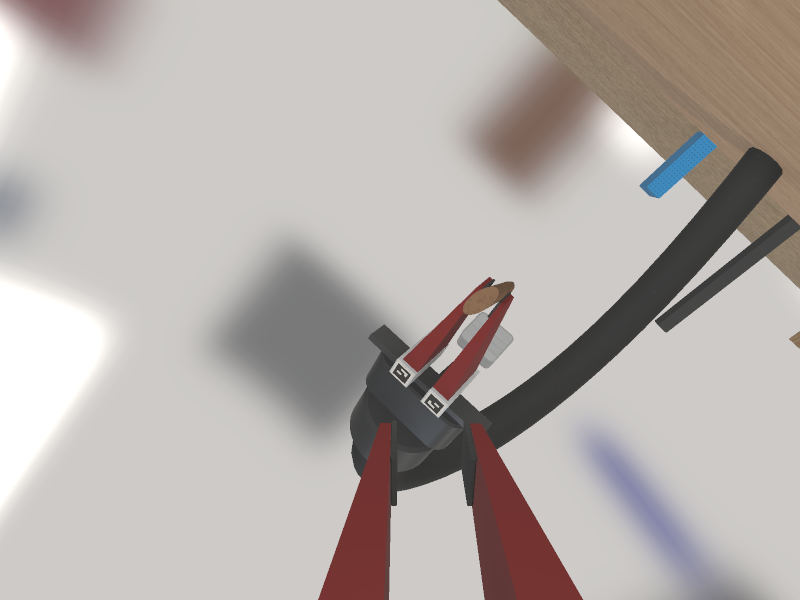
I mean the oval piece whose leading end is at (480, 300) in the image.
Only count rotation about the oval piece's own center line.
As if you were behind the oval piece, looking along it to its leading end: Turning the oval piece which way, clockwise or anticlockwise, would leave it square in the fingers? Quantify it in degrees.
clockwise, 15°
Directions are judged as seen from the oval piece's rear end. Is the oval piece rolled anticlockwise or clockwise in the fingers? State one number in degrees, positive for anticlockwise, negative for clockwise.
15
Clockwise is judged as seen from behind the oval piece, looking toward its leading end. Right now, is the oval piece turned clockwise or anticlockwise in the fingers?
anticlockwise
